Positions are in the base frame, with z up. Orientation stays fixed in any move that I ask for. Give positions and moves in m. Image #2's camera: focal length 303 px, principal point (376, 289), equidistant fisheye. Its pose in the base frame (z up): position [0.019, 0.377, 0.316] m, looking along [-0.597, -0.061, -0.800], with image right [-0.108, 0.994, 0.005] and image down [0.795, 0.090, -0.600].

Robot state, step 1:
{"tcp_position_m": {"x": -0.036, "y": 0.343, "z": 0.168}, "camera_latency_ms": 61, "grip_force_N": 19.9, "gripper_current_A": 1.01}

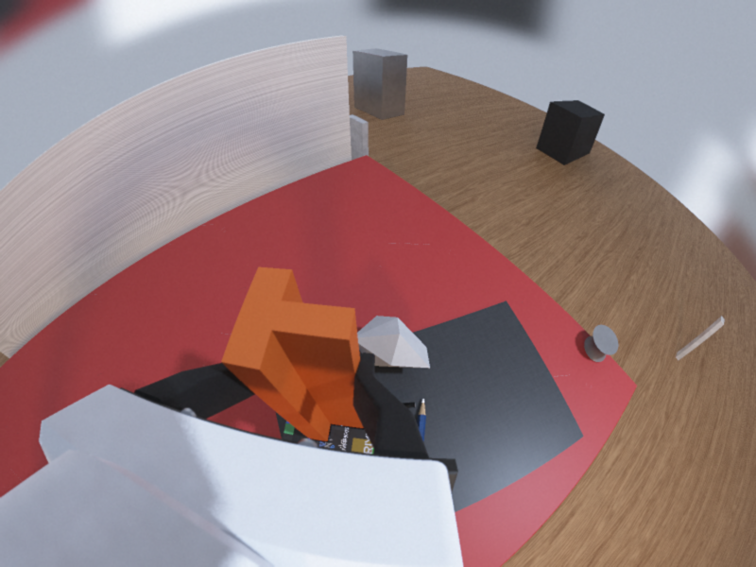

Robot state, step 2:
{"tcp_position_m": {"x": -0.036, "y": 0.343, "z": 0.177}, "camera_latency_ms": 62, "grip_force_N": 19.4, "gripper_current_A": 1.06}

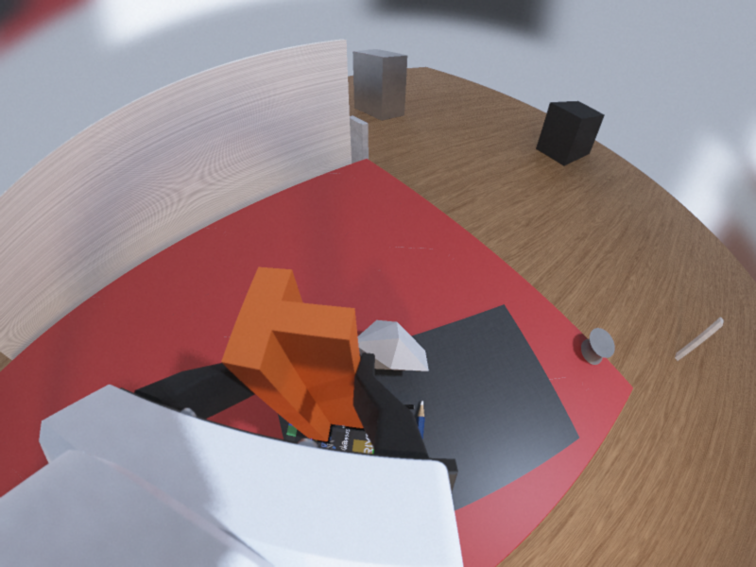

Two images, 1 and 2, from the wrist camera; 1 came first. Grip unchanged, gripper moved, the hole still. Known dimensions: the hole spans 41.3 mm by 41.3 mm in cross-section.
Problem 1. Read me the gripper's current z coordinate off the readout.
0.177 m
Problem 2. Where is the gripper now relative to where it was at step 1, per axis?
{"x": 0.000, "y": 0.000, "z": 0.009}
